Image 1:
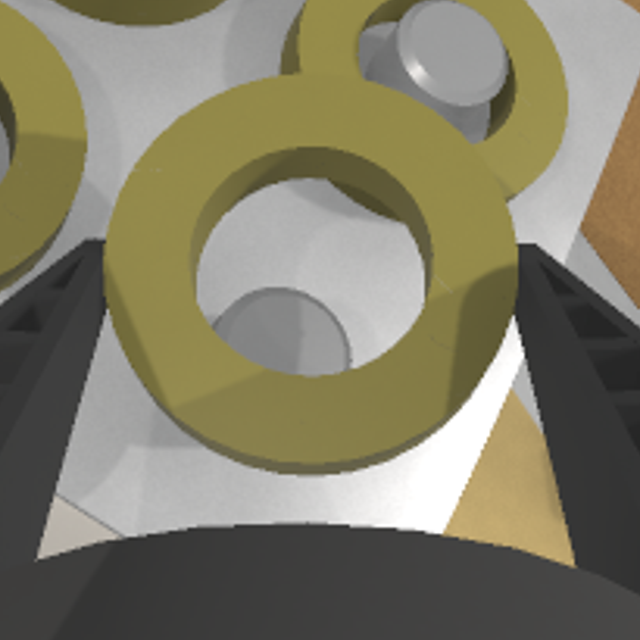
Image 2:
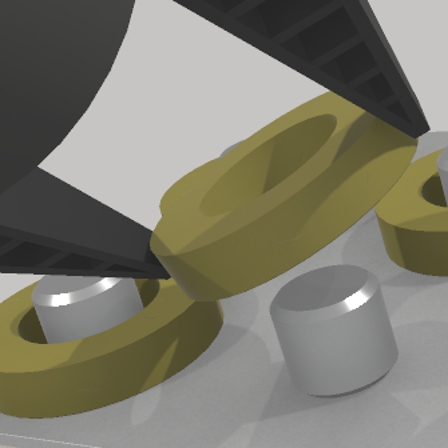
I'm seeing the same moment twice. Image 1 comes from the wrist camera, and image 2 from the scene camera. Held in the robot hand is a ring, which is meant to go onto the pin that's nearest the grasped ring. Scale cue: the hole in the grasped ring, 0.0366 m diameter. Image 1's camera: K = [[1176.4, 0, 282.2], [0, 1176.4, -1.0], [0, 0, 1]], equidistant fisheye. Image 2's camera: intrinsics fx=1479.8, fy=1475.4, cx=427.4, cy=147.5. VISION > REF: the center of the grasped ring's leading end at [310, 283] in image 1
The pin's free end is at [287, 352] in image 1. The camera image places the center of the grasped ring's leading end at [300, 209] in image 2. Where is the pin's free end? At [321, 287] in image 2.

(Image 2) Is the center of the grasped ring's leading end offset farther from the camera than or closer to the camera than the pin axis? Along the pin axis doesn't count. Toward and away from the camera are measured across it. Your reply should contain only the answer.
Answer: farther

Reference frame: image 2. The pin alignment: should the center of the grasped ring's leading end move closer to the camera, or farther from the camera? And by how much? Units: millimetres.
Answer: closer, 7 mm

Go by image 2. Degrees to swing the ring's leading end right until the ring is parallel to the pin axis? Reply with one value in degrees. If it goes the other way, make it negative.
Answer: -18

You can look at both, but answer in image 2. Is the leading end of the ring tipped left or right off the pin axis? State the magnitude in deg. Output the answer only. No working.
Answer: right, 18 degrees

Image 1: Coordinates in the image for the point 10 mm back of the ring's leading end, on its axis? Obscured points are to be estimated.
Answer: [311, 263]

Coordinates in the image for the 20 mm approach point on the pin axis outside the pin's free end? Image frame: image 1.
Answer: [326, 320]

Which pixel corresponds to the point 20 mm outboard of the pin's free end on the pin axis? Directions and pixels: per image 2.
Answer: [297, 206]

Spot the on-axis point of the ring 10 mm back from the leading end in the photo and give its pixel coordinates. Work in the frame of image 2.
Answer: [275, 174]

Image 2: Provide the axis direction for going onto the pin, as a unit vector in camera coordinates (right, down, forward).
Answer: [0.23, 0.91, 0.34]

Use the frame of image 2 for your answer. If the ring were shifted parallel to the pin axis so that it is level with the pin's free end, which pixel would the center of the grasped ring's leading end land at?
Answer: [319, 274]

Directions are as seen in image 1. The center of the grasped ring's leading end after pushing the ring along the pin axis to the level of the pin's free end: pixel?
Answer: [280, 311]
